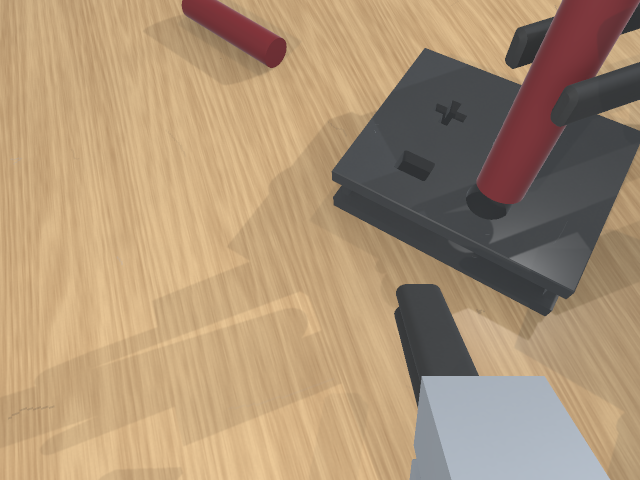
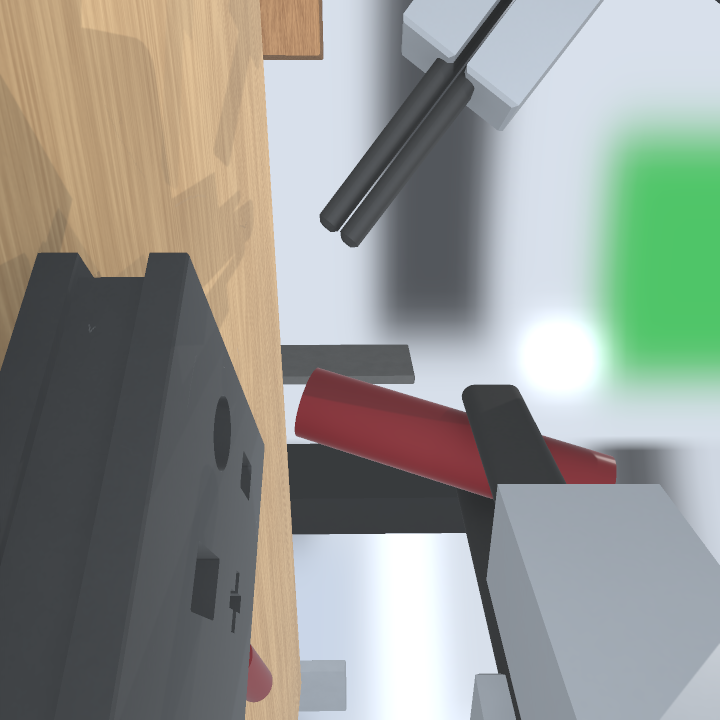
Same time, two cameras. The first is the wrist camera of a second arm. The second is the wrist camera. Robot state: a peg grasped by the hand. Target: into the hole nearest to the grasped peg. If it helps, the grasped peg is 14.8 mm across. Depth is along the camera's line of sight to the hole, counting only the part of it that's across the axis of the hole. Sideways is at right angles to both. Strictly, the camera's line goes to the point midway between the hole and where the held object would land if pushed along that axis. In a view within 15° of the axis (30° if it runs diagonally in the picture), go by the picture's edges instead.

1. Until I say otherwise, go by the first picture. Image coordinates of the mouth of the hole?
[488, 200]
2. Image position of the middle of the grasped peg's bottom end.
[500, 187]
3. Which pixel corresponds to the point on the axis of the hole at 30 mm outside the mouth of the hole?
[516, 145]
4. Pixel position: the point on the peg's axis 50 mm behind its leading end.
[587, 23]
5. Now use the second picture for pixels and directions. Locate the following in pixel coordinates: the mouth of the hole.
[222, 433]
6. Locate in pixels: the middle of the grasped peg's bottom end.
[308, 402]
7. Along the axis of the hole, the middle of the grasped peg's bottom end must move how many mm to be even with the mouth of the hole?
17.3 mm
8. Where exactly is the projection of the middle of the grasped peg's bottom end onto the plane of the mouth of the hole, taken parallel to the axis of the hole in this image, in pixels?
[224, 402]
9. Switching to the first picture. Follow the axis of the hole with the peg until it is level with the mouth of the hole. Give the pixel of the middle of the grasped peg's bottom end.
[485, 215]
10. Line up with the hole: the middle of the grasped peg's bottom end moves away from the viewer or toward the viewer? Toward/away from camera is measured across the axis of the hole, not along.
away
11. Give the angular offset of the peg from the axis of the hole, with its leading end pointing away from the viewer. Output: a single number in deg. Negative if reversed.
-19
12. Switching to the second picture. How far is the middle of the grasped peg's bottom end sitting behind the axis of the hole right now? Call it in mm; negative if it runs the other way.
1.0
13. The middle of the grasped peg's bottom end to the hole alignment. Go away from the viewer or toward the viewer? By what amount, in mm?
toward, 1.0 mm
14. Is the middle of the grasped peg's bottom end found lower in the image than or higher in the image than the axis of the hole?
higher
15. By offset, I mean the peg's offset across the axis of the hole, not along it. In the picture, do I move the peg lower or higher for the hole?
Move it lower in the picture.
